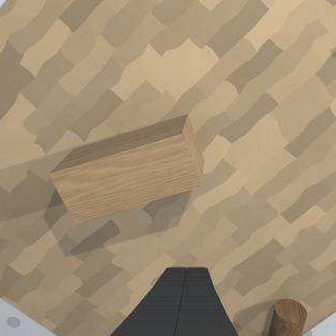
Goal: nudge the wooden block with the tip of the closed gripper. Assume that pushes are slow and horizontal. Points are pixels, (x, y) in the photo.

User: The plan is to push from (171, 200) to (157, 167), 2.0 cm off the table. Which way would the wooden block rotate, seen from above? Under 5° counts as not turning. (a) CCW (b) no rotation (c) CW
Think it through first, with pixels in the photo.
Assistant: In the photo, it goes mostly up.
The center of mass is at (133, 166).
The push's line passes right of the center of mass.
Pushing up, right of the center of mass, turns it counterclockwise.
Answer: a
